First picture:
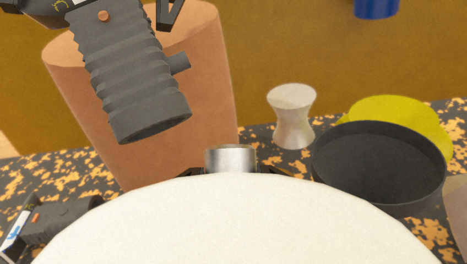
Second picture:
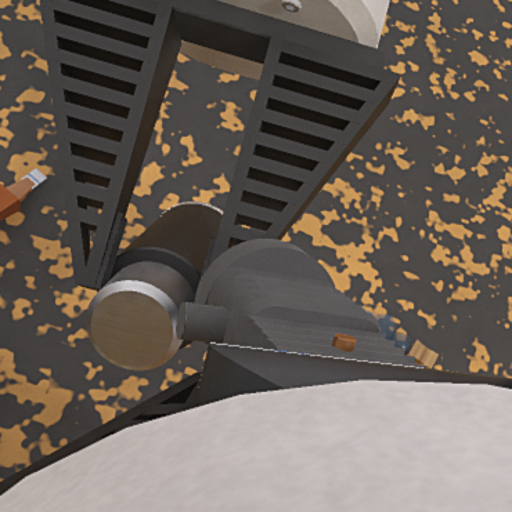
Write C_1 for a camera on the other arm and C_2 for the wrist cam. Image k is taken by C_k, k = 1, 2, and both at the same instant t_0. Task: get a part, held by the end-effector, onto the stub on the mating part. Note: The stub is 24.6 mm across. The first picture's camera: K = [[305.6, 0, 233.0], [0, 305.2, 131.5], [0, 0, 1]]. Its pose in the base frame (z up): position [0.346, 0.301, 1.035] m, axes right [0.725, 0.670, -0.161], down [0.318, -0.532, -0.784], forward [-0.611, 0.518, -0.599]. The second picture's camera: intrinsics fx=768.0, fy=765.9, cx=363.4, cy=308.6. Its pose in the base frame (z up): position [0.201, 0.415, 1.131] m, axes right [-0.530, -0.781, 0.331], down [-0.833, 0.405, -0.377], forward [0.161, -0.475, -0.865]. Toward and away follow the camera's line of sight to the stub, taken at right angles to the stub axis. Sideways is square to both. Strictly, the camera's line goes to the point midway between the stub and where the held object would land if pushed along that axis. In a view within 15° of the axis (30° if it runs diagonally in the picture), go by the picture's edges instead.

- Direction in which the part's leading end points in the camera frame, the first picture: [0.40, 0.92, -0.02]
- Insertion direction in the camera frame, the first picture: [0.04, 0.99, -0.16]
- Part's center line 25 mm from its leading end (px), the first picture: (133, 74)
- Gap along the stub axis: 0.0063 m
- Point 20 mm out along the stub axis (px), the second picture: (107, 361)
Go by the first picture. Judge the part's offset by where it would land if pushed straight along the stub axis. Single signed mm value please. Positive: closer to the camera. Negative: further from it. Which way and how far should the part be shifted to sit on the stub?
-14.2
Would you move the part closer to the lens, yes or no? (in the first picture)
No
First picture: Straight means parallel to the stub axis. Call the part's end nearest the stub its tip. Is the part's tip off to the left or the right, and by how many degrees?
The right, 22°
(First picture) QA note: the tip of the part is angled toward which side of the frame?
Right
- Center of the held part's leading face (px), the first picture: (156, 129)
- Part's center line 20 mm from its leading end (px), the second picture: (287, 331)
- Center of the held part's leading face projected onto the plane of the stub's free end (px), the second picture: (265, 295)
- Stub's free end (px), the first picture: (229, 146)
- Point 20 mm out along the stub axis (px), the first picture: (228, 105)
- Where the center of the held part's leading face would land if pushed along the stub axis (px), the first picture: (156, 144)
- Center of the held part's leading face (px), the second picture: (261, 304)
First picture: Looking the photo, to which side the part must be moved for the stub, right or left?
Right
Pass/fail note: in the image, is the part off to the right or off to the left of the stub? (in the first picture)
Off to the left
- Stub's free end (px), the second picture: (132, 329)
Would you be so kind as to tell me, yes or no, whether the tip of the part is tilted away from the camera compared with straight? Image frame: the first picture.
Yes
